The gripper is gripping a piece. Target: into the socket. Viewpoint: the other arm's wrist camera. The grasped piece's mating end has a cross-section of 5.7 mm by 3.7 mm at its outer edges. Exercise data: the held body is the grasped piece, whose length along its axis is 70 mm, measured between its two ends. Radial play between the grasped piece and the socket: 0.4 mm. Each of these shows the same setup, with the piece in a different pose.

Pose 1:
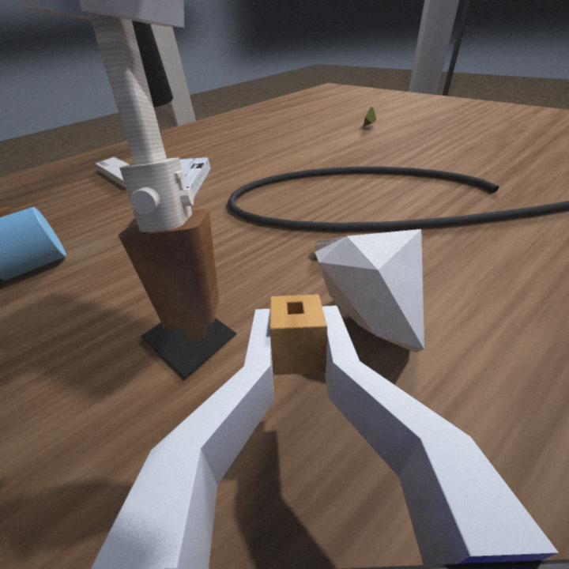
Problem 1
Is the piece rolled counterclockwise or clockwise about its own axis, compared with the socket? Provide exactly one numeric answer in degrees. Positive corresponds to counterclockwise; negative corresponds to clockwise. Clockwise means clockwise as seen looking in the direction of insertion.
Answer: 2.2
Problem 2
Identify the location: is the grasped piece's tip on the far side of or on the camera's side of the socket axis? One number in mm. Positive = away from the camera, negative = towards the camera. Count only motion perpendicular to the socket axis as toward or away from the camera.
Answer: -10.9
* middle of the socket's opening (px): [295, 307]
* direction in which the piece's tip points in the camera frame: [0.10, 0.89, 0.45]
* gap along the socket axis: 2.7 mm

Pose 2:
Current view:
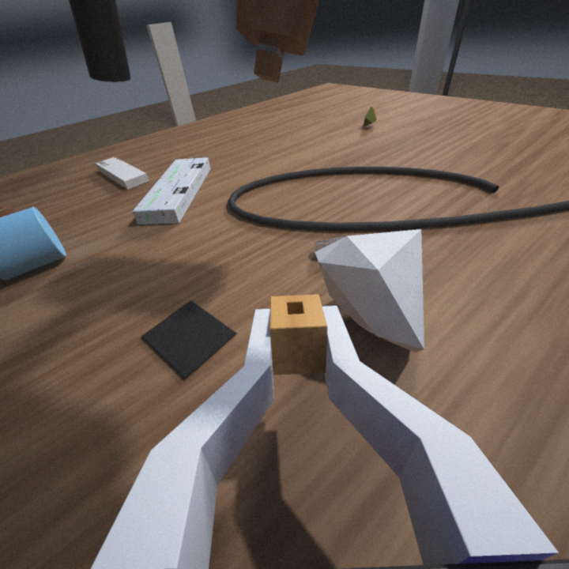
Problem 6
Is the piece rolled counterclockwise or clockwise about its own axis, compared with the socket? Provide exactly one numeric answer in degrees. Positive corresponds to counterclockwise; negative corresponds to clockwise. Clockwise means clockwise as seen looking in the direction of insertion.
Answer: -12.5
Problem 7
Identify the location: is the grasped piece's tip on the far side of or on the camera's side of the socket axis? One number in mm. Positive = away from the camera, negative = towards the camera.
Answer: -3.8
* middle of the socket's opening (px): [295, 307]
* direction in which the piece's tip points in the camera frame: [-0.20, 0.87, 0.45]
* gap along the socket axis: 54.5 mm

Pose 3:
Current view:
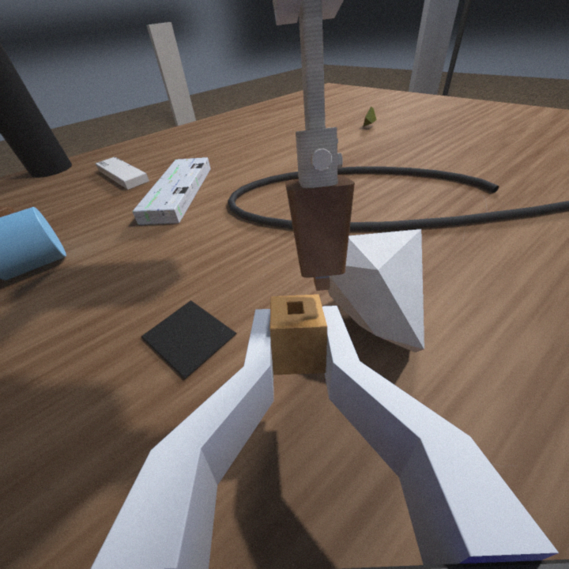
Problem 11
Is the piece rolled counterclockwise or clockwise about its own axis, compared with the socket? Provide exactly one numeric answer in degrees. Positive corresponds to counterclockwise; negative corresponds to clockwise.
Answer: 0.0
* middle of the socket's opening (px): [295, 307]
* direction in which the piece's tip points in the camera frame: [0.10, 0.89, 0.45]
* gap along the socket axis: 6.8 mm

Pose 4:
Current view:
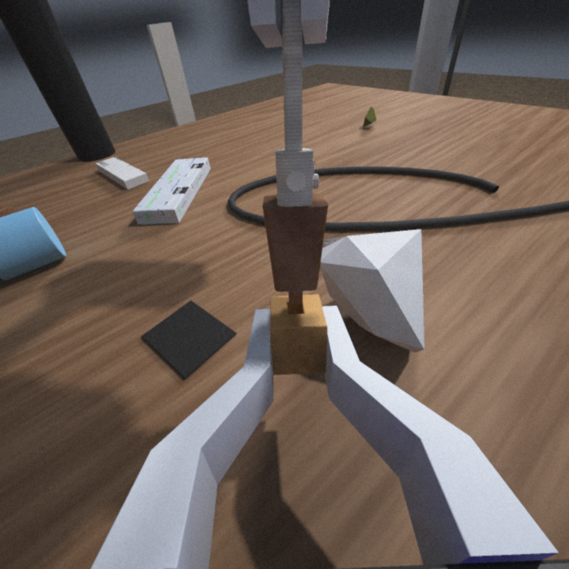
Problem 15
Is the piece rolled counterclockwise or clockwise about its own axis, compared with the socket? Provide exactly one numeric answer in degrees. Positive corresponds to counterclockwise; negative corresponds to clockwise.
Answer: 0.0
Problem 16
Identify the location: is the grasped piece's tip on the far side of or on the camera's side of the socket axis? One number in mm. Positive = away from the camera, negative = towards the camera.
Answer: 0.0
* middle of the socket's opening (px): [295, 307]
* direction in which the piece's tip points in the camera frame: [0.04, 0.89, 0.45]
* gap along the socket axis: 2.8 mm

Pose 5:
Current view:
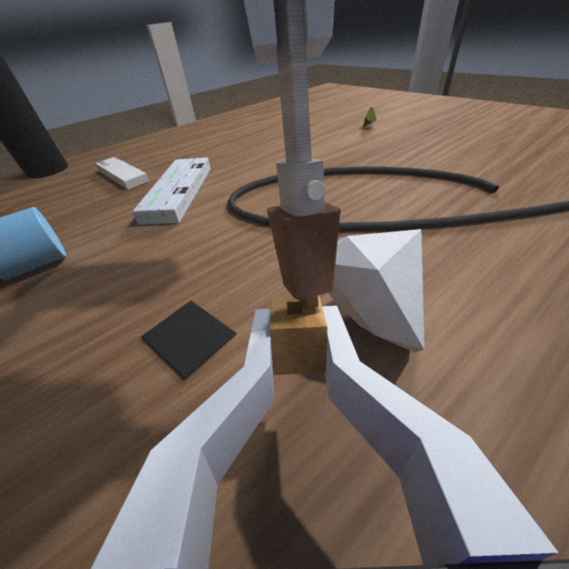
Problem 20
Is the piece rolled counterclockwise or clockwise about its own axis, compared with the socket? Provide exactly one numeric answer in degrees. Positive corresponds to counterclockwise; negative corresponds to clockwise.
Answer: 17.6
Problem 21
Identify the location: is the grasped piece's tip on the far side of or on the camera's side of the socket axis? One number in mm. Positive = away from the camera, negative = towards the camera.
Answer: 1.1
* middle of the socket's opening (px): [295, 307]
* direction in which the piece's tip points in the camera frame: [0.10, 0.89, 0.45]
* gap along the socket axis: 0.5 mm

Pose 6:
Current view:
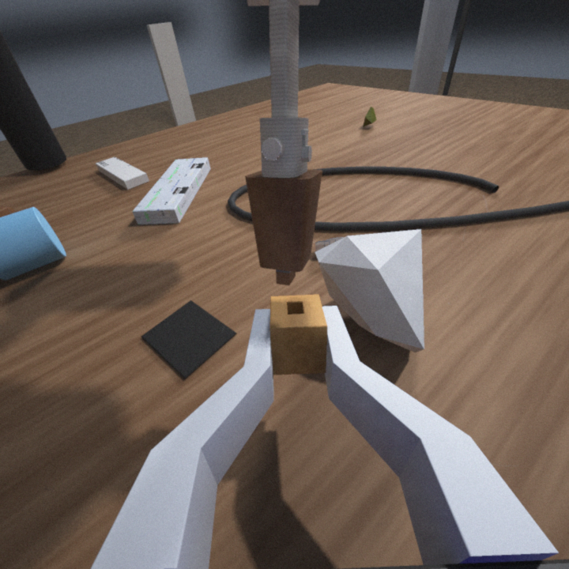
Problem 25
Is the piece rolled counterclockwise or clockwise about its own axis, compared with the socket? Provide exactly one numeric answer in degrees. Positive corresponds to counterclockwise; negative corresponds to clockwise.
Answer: -19.5
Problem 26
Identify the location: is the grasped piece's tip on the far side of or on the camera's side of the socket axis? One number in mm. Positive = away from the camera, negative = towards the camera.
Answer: -0.6
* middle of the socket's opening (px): [295, 307]
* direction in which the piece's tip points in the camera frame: [0.01, 0.89, 0.46]
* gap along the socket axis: 9.1 mm

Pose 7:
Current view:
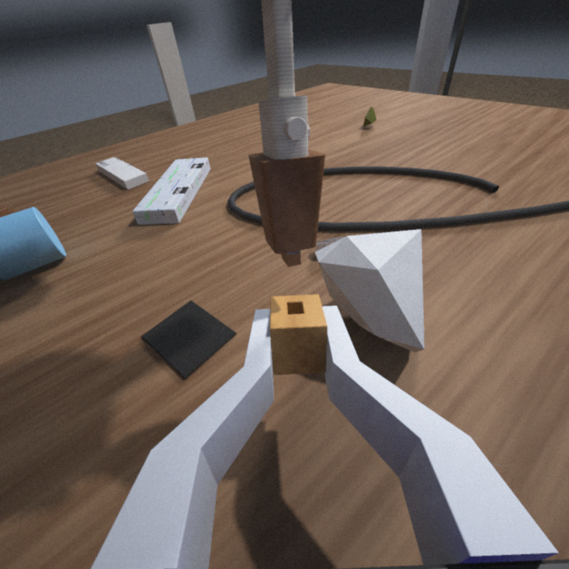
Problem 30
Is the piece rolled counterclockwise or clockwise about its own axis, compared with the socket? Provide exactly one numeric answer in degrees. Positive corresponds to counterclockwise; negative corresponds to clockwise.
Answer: 15.6
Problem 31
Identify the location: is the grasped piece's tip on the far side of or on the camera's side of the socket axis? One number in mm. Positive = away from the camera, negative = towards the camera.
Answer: 3.1
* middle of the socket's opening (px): [295, 307]
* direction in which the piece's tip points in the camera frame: [0.07, 0.86, 0.51]
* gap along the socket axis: 13.0 mm

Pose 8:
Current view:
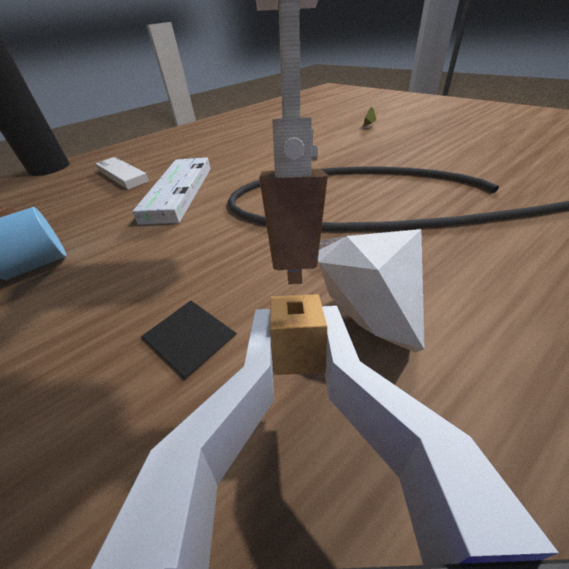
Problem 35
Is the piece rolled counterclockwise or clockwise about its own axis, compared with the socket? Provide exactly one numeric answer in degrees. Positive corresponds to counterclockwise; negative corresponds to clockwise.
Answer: 0.0
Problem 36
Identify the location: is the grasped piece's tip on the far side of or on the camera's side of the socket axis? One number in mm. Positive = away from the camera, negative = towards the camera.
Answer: 0.0
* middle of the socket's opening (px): [295, 307]
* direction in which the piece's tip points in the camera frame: [0.04, 0.89, 0.45]
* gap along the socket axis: 8.9 mm
